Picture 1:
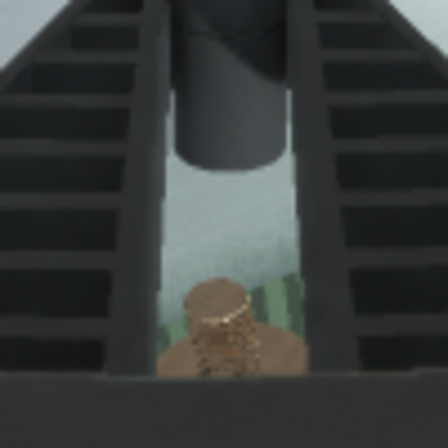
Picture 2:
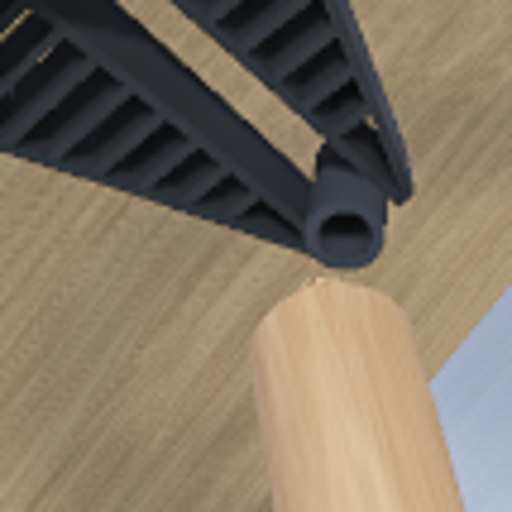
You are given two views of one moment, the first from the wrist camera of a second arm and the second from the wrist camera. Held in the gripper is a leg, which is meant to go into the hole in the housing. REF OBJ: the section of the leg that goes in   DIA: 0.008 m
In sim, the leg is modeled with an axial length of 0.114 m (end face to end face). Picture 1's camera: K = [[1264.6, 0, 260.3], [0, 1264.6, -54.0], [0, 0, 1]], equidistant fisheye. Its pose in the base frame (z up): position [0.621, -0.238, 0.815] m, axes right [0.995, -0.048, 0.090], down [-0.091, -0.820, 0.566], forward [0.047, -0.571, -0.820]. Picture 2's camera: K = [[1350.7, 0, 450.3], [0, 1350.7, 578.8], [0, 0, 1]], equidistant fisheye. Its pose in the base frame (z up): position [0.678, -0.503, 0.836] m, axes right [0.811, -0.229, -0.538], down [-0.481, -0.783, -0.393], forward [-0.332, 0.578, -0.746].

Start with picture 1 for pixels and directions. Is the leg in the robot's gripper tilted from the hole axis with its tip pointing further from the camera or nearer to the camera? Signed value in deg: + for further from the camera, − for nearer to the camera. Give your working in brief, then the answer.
Tip at (215, 298)
10 mm back along its center line: (227, 356)
If it were straight, that would be at (216, 363)
The difference has a component of 5.8 px further from the camera
At about 4.89 px/mm, that's 5.8 / 4.89 = 1.2 mm
Its tail end leans asin(1.2 / 10) = 7° that way, so its tip points nearer to the camera
=> -7
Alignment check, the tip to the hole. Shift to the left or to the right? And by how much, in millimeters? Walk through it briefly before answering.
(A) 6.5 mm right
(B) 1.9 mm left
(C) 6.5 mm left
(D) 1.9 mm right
Tip at (215, 298), hole at (229, 145)
Gap along the axis ≈ 19.7 mm
Pushed straight in, it lands at (212, 153)
Its miss has a component of 16.9 px to the left
Scale that way ≈ 8.89 px/mm
Offset = 16.9 / 8.89 = 1.9 mm
=> D
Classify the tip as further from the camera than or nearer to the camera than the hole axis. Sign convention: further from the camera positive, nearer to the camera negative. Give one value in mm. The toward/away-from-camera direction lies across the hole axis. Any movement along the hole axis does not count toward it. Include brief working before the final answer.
Picture 1: tip at (215, 298), hole at (229, 145)
Picture 2: tip at (320, 299), hole at (345, 236)
Let g be the gap along the axis, d the offset away from picture 1's camera, and s the offset to the right in picture 1
s ≈ -1.9 mm
In picture 1 it looks 18.3 mm out along the axis: 0.88 g - 0.47 d = 18.3
In picture 2 it looks 9.4 mm out along the axis: 0.48 g + 0.62 d - 0.62 s = 9.4
Solving: g = 19.7 mm, d = -2.0 mm
=> -2.0
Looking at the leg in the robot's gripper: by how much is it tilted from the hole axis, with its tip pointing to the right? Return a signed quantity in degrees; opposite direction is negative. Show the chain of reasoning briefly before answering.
Tip at (215, 298)
10 mm back along its center line: (227, 356)
If it were straight, that would be at (216, 363)
The difference has a component of 10.7 px to the right
At about 8.11 px/mm, that's 10.7 / 8.11 = 1.3 mm
Its tail end leans asin(1.3 / 10) = 7° that way, so its tip points to the left
=> -7
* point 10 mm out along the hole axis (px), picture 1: (230, 220)
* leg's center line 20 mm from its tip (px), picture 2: (337, 376)
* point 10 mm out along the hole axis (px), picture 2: (341, 267)
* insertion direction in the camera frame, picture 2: [-0.02, -0.68, 0.73]
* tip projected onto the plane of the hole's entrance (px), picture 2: (327, 234)
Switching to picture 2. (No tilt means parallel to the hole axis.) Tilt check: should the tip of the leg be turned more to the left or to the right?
right
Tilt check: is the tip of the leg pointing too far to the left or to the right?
left
